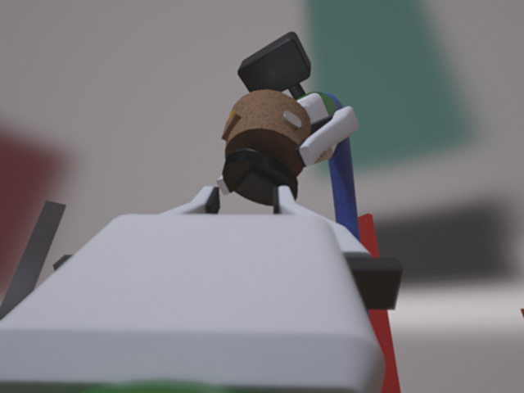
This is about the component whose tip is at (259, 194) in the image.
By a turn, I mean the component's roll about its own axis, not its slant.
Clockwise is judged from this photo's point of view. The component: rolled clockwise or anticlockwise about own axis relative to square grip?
anticlockwise
